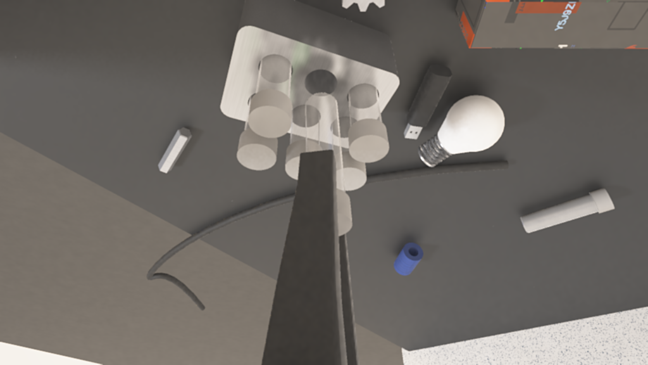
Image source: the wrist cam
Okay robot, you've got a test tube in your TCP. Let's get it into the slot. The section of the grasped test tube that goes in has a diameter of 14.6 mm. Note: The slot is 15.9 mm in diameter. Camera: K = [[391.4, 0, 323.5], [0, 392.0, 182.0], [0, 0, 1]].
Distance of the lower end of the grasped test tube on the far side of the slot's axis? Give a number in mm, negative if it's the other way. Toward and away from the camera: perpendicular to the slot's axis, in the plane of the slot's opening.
0.1
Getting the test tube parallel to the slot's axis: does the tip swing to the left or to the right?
Right
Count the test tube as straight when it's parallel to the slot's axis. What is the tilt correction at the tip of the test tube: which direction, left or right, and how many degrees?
Right, 2°
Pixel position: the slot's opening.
(320, 83)
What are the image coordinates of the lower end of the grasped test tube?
(321, 103)
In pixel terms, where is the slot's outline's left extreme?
(304, 83)
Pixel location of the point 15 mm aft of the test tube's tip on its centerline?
(322, 127)
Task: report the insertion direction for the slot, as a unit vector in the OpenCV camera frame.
[-0.01, -0.78, 0.62]
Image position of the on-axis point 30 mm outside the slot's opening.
(321, 126)
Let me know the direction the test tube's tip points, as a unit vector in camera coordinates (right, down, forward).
[-0.04, -0.79, 0.61]
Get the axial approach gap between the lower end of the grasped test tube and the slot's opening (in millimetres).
15.0
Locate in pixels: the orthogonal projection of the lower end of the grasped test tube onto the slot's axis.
(321, 103)
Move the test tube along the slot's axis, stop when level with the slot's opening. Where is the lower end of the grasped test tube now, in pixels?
(321, 83)
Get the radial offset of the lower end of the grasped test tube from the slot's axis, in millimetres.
0.1
